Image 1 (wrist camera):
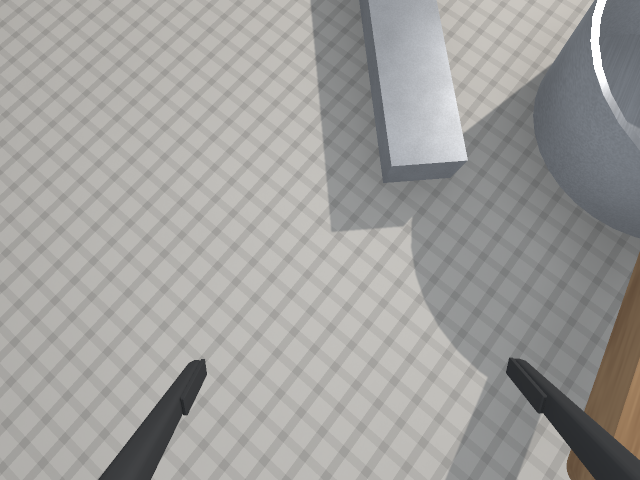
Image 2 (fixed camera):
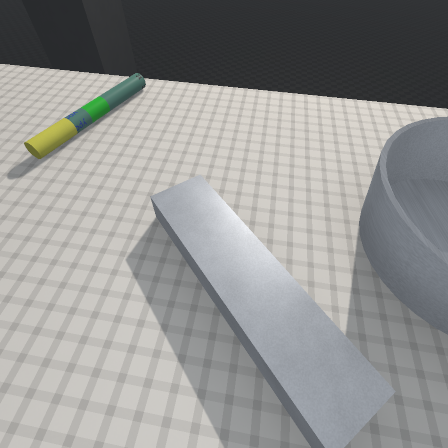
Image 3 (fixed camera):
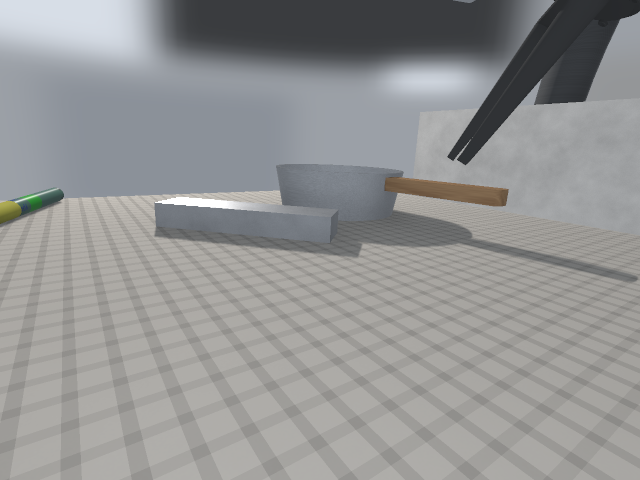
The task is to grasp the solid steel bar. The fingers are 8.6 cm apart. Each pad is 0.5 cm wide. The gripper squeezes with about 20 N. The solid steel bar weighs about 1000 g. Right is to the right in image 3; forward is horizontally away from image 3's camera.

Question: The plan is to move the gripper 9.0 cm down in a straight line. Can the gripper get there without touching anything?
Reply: No.
